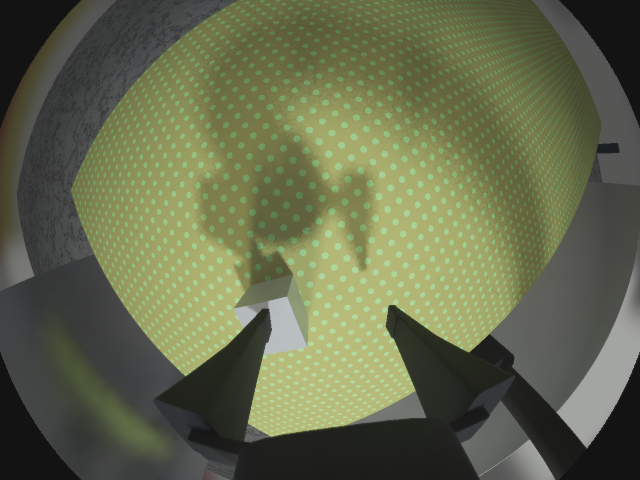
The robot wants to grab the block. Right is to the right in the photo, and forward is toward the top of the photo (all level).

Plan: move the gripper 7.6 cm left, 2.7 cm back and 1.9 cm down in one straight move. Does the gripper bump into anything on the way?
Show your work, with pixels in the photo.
Path of the gripper's tip: (329, 320) to (242, 330)
Height above the table: 6.0 cm to 4.1 cm
After 6.8 cm, a finger hits the block at (305, 343).
Answer: Yes

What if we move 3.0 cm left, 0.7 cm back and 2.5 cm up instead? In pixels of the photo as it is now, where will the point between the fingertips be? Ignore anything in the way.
(286, 348)

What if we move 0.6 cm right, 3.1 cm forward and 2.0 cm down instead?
(336, 271)

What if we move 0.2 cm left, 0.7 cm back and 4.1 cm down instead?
(324, 302)

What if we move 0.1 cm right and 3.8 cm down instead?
(328, 297)
